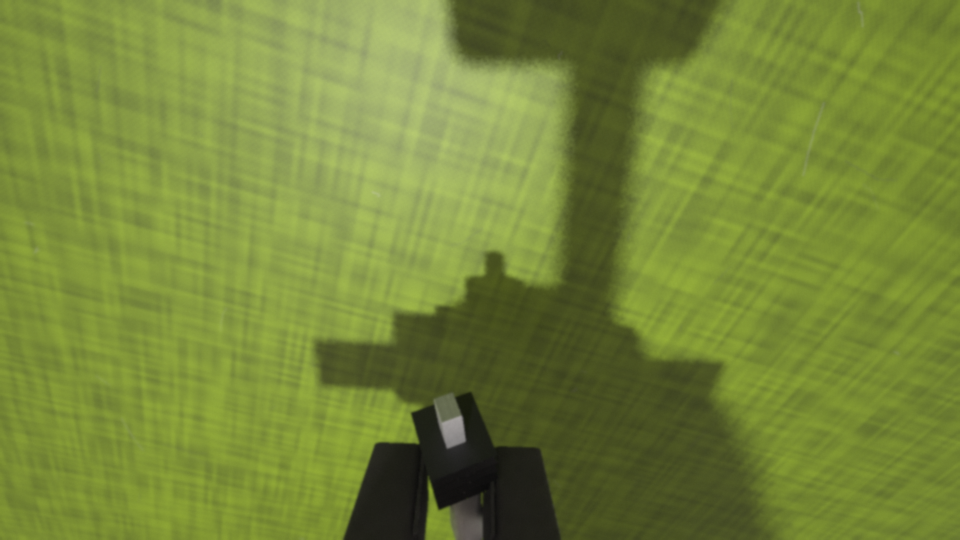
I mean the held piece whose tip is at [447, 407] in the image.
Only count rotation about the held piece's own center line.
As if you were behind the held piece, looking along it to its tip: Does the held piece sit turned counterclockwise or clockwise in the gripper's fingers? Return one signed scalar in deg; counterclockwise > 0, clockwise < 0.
-21
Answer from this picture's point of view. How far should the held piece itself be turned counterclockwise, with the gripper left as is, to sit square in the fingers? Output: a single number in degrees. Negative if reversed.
-21
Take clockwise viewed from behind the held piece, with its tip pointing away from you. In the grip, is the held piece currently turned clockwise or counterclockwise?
clockwise
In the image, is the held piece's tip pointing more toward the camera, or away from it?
toward
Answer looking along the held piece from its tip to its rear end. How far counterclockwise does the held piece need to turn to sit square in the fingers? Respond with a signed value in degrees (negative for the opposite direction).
-21
